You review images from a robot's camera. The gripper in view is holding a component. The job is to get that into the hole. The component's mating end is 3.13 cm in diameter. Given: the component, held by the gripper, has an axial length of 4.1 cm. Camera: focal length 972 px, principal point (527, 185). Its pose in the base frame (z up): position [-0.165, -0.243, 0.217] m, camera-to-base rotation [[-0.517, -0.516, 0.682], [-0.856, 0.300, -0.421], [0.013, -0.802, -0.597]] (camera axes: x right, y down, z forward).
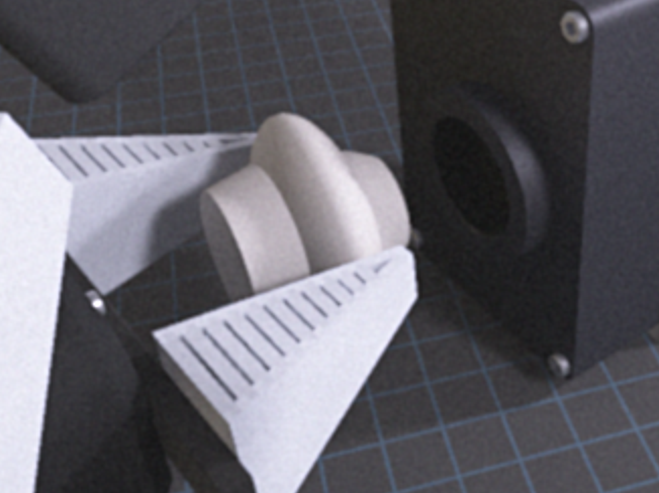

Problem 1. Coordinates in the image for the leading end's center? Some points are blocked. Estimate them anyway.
(385, 202)
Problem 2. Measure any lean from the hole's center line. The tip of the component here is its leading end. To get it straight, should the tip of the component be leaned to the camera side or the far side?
Lean it 3° to the far side.
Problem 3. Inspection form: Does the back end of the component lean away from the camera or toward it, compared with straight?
The back end leans 3° away from the camera.
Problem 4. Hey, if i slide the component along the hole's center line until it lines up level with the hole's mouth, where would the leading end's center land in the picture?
(465, 166)
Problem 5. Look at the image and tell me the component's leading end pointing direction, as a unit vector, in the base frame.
[0.06, -1.00, -0.02]
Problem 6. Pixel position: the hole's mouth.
(468, 178)
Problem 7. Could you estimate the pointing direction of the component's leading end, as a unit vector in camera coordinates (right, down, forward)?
[0.82, -0.32, 0.48]
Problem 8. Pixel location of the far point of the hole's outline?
(442, 190)
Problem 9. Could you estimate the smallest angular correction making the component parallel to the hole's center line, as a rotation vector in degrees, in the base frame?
[-1, 0, 5]
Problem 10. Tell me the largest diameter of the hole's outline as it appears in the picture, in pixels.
125
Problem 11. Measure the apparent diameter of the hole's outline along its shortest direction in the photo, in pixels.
59
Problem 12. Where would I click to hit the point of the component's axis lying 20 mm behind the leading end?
(311, 229)
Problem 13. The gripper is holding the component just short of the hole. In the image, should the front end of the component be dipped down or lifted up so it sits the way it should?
up
